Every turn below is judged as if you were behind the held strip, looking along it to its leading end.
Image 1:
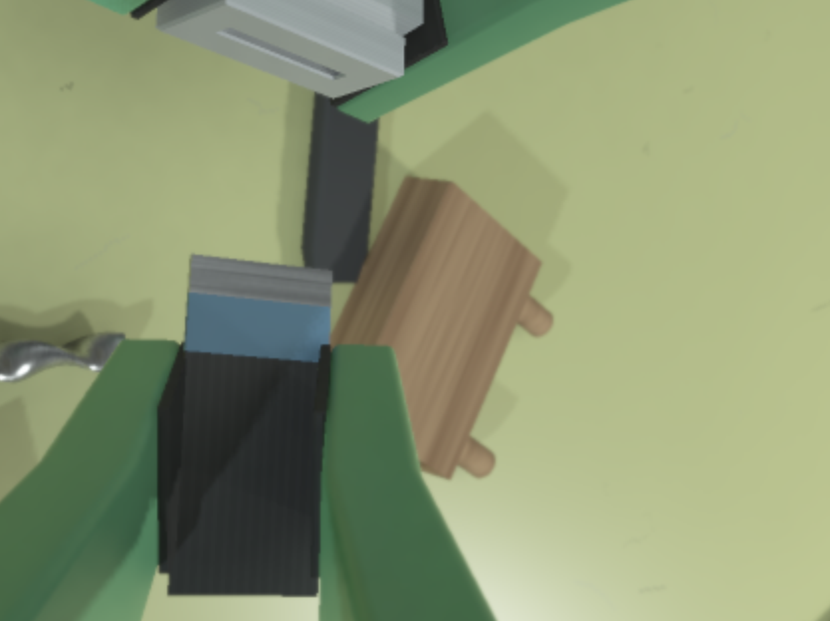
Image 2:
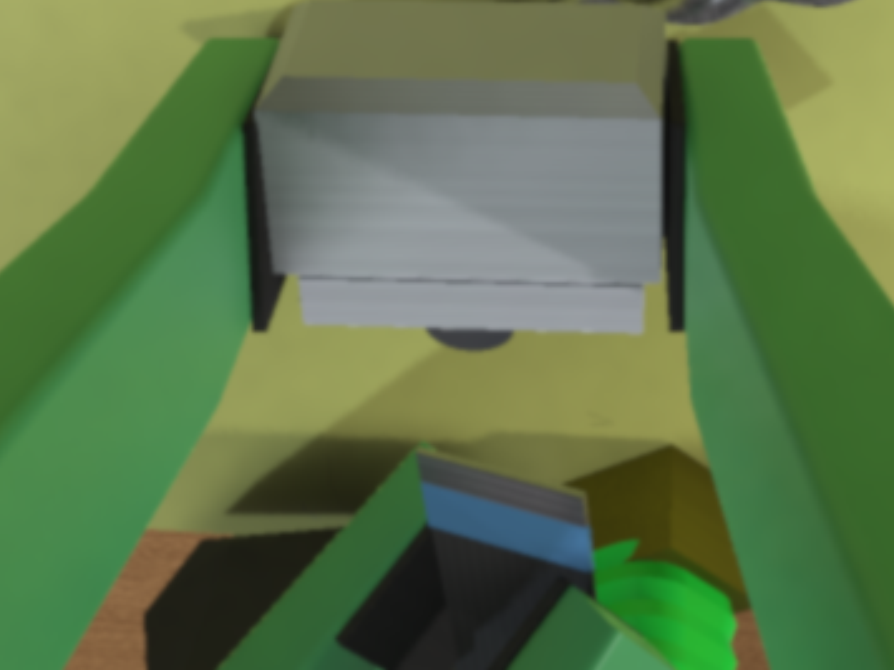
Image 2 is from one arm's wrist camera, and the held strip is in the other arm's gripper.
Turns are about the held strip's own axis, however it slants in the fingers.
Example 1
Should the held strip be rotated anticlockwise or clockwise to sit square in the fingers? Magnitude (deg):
28° anticlockwise
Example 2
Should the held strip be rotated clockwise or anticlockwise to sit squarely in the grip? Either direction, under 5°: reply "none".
Anticlockwise
